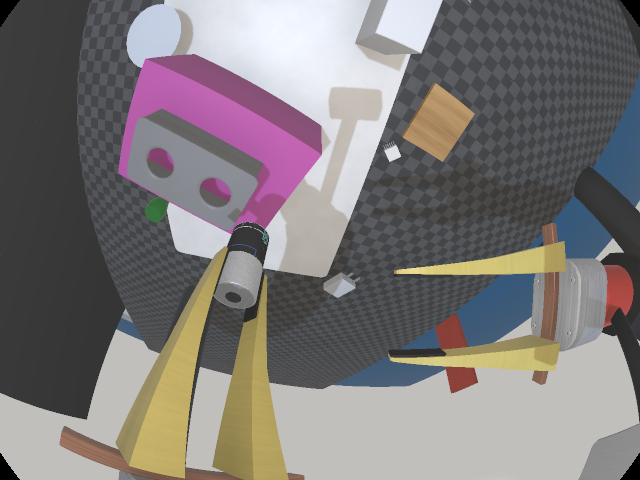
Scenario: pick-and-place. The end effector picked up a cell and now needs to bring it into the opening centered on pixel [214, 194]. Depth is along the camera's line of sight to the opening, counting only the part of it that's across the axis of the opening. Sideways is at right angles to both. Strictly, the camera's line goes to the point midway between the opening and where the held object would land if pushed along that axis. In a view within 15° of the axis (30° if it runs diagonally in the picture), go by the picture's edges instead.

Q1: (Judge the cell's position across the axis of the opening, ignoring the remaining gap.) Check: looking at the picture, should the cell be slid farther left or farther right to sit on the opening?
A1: Farther left
